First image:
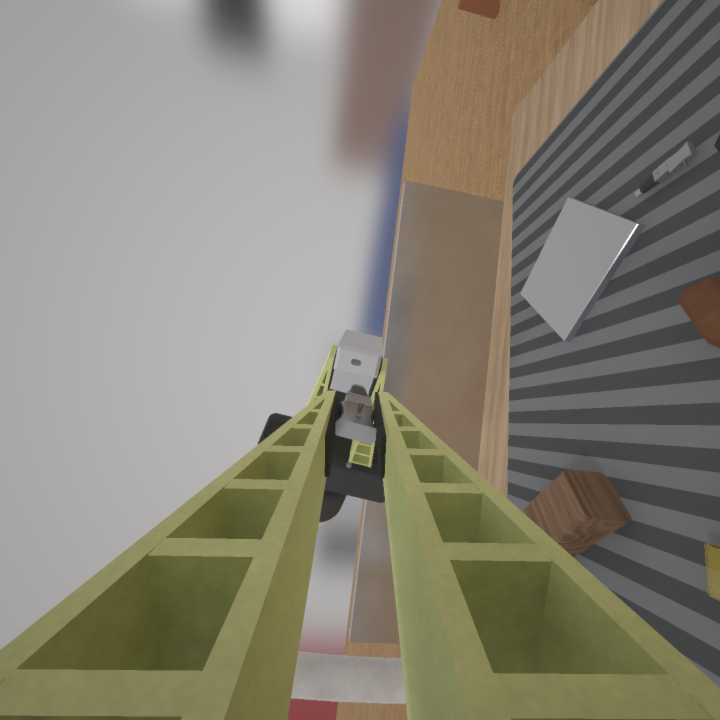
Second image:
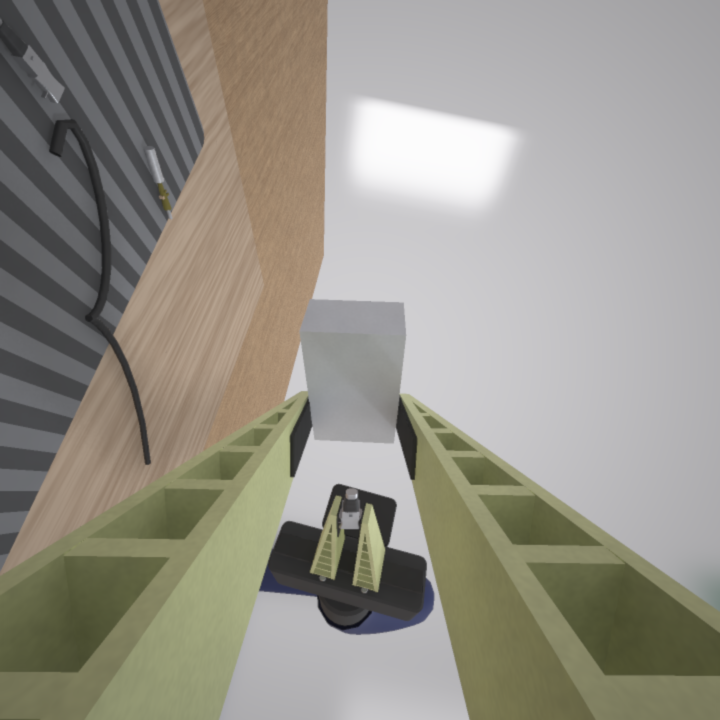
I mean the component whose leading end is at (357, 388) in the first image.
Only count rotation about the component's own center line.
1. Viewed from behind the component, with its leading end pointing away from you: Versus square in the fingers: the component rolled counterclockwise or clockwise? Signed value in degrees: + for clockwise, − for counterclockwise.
14

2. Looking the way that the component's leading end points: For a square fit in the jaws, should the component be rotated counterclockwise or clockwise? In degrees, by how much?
counterclockwise, 14 degrees

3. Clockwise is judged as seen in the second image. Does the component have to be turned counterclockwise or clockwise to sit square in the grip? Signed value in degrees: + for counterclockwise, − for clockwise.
-14
